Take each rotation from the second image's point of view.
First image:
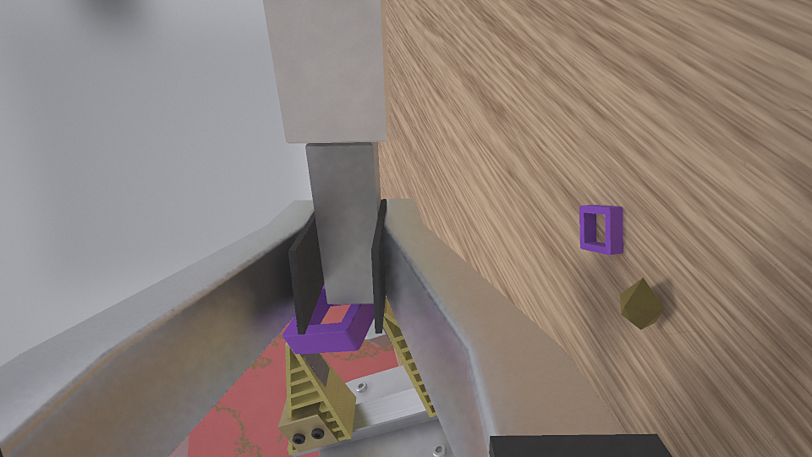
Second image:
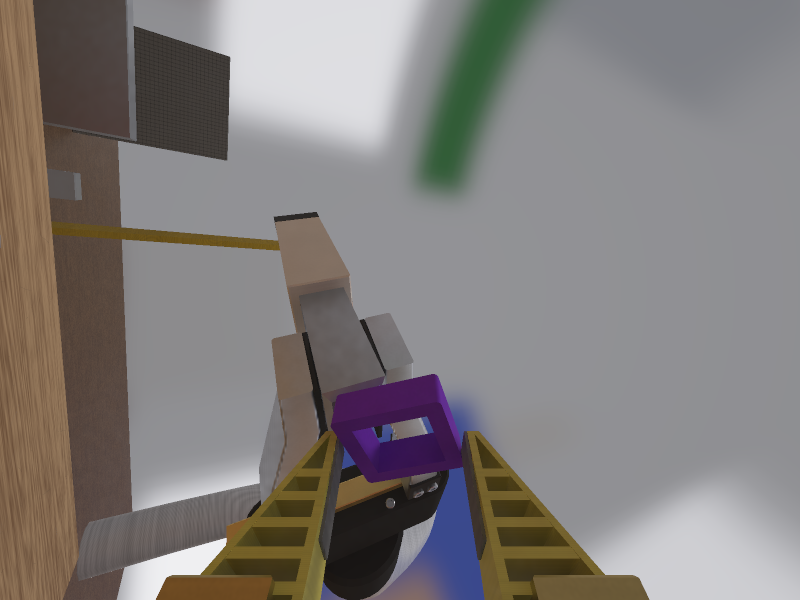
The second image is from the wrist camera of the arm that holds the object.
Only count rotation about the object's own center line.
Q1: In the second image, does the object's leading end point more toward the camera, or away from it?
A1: Away
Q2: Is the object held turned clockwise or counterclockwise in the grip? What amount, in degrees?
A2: Counterclockwise, 17 deg
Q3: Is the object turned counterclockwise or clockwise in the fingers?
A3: Counterclockwise
